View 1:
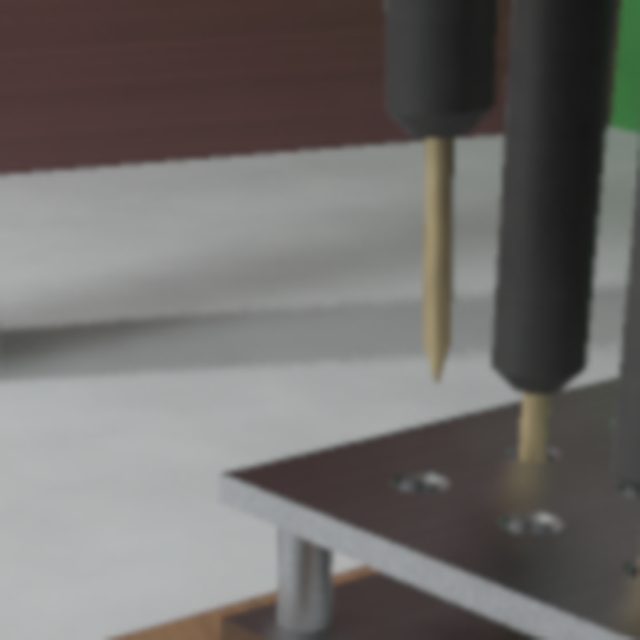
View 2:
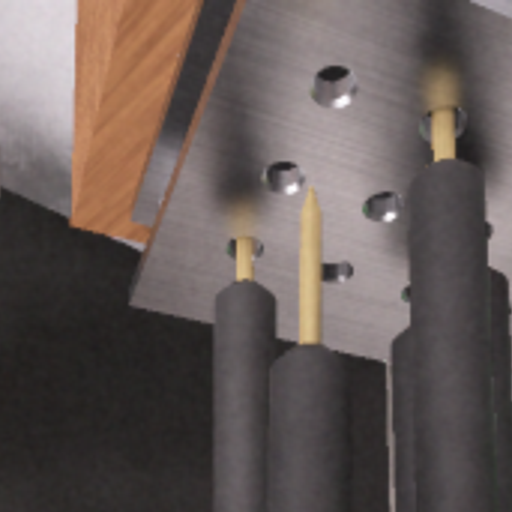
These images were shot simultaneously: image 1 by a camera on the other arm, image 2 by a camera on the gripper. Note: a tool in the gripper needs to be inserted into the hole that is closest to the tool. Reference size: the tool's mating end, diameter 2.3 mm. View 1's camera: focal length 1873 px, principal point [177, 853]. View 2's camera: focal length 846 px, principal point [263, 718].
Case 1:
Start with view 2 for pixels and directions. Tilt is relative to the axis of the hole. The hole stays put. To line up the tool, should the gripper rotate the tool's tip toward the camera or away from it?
Rotate the tip 2° toward the camera.
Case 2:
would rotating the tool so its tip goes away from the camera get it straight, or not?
no
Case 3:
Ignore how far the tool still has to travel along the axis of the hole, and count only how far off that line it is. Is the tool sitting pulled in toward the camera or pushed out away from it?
Pushed out away from the camera, 2.2 mm.
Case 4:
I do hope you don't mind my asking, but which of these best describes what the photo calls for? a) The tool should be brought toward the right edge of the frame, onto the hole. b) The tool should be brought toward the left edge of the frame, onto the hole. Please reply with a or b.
a
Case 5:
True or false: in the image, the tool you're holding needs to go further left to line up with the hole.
False
